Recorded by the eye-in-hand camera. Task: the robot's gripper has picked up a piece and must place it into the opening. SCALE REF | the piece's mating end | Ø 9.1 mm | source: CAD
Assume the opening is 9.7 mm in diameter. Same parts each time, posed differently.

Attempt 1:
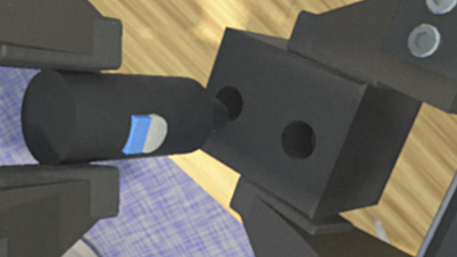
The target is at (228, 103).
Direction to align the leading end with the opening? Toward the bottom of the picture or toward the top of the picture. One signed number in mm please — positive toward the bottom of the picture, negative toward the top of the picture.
-3.0

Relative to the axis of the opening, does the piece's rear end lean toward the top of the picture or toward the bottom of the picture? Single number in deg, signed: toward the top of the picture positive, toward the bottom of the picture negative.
-2

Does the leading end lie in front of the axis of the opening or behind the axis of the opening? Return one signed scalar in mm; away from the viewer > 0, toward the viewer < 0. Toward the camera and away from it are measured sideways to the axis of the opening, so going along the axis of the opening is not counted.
2.1

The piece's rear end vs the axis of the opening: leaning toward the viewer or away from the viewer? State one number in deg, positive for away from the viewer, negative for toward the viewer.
0

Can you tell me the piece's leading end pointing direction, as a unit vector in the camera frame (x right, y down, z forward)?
[0.70, -0.01, 0.71]

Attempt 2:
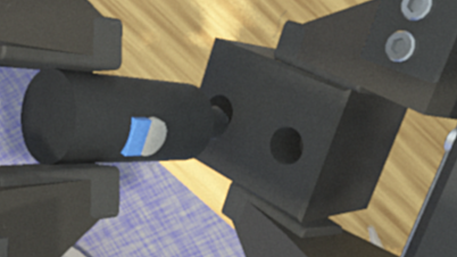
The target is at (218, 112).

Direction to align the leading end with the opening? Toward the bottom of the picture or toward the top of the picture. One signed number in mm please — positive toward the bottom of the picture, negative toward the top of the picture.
-3.0

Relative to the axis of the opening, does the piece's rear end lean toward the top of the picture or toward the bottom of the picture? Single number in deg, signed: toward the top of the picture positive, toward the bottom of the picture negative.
1

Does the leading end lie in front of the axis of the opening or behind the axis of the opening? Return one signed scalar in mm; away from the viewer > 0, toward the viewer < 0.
-2.5

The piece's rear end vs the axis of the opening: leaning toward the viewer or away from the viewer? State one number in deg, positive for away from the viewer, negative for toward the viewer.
0

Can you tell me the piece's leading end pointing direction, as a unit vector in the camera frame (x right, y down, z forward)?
[0.70, 0.03, 0.71]

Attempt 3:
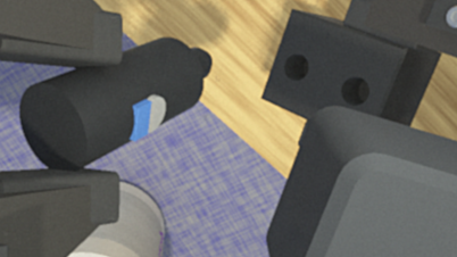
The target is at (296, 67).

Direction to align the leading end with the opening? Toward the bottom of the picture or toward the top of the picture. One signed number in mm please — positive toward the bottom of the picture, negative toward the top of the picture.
0.3

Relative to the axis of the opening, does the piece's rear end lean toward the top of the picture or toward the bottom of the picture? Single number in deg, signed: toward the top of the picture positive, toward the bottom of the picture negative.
-17

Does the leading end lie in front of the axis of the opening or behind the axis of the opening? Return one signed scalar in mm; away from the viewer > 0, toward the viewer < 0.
-4.7

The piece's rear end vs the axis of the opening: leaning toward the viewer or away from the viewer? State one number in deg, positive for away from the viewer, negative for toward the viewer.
-4

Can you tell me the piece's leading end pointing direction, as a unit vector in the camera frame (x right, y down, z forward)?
[0.60, -0.32, 0.73]

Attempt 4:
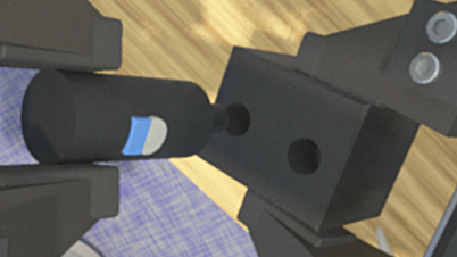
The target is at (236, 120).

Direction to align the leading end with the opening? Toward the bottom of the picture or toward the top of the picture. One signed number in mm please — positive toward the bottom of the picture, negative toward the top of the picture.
0.0

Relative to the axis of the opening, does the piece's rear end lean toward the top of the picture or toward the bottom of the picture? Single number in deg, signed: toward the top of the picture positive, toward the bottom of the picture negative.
0

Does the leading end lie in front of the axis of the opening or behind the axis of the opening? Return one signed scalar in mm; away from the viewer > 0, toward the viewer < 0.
0.0

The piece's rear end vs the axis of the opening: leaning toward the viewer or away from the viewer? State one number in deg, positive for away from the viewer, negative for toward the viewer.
0

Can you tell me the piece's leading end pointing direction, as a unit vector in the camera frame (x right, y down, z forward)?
[0.70, 0.01, 0.71]

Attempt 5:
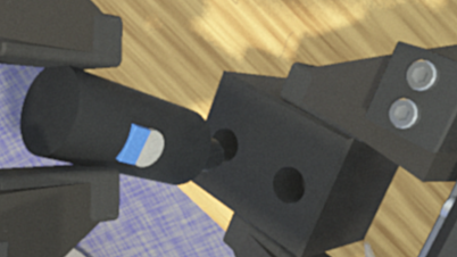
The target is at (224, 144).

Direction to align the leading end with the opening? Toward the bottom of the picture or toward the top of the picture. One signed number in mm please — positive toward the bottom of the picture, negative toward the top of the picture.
-3.2

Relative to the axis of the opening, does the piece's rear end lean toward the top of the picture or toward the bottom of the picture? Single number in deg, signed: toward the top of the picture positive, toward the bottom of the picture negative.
12

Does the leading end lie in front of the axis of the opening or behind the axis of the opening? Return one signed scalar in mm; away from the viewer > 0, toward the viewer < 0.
-3.3

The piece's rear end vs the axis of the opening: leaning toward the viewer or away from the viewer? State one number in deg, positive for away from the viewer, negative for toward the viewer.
-2

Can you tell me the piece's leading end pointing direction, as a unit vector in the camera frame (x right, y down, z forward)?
[0.67, 0.22, 0.70]

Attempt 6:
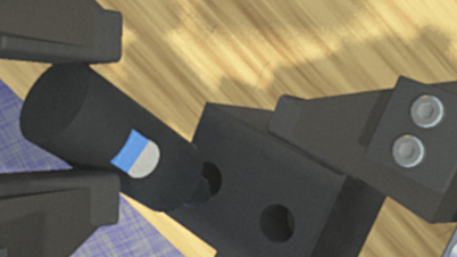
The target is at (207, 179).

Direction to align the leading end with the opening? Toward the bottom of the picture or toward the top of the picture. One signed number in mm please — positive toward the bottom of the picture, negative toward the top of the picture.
-4.2

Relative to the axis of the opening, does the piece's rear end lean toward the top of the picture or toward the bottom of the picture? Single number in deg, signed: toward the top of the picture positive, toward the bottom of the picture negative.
23

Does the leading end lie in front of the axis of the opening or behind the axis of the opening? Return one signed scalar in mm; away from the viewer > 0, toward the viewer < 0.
1.1

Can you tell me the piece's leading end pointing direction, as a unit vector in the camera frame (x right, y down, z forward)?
[0.58, 0.44, 0.68]

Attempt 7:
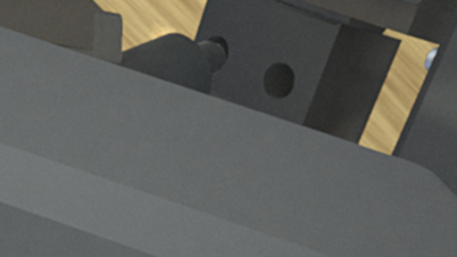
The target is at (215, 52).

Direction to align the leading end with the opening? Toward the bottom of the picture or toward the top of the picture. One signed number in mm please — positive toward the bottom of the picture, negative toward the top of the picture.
-0.5

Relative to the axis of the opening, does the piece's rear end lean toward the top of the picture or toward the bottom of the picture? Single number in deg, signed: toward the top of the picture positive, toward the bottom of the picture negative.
-21

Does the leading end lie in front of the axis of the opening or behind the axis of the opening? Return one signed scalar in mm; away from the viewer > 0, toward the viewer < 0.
-8.5

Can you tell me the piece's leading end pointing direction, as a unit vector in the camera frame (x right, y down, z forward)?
[0.67, -0.36, 0.65]

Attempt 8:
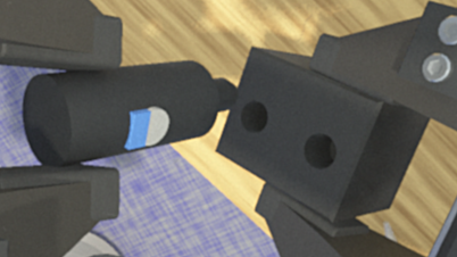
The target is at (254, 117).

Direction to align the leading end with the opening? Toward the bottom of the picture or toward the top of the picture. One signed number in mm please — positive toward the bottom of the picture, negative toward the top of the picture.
6.4

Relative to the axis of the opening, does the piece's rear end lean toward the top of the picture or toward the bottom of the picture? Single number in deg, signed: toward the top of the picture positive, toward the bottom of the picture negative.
-9

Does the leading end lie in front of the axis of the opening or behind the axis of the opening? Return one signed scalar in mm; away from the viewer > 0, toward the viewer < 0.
-5.0

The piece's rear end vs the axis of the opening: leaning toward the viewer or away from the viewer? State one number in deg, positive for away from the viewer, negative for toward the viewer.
4

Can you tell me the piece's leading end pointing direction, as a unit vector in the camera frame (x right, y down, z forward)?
[0.75, -0.13, 0.64]
